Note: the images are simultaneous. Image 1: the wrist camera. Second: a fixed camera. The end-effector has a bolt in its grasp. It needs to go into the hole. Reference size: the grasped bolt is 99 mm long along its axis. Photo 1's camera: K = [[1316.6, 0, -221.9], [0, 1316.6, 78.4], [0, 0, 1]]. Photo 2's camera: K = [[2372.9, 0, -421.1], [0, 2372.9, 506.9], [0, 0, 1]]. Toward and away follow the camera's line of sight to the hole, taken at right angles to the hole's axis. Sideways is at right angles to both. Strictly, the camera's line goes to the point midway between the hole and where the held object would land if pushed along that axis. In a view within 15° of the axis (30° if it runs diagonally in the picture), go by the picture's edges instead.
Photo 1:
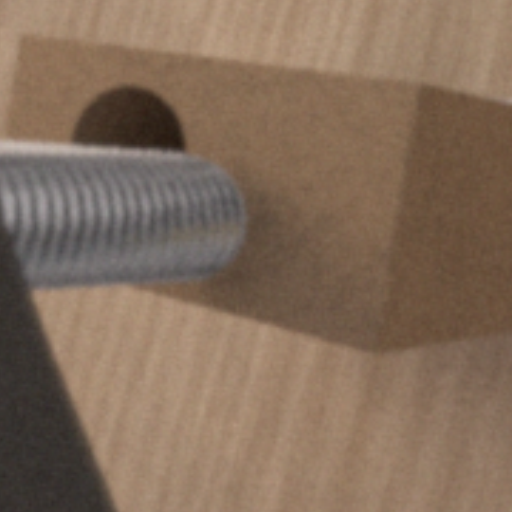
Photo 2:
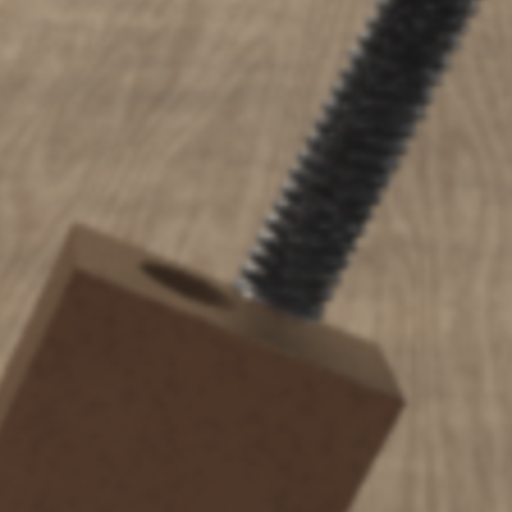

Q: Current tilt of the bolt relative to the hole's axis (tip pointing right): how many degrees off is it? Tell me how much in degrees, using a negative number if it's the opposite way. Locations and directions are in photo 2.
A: 0
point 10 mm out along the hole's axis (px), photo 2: [215, 231]
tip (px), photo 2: [274, 304]
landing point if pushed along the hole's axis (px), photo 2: [263, 325]
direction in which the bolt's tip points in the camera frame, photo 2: [-0.34, 0.86, 0.39]

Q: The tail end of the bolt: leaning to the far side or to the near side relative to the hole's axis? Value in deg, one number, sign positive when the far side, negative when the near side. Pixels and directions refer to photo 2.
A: 0
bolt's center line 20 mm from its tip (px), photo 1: [105, 217]

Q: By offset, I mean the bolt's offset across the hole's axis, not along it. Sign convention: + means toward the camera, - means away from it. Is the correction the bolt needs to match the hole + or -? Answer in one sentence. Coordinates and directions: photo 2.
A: The correction is -.

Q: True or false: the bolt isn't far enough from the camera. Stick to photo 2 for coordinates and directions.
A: True
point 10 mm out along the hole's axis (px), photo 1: [85, 146]
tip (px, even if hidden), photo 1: [190, 217]
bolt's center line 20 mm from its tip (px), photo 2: [331, 192]
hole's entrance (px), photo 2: [188, 285]
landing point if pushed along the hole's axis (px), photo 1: [205, 217]
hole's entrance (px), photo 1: [126, 150]

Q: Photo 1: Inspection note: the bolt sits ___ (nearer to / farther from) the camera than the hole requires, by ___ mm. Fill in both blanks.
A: Nearer to, 11.7 mm

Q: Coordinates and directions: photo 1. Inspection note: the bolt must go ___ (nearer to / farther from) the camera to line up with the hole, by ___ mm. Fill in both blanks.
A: Farther from, 11.7 mm

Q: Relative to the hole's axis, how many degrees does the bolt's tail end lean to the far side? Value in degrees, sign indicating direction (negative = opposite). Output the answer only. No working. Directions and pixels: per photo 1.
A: 0
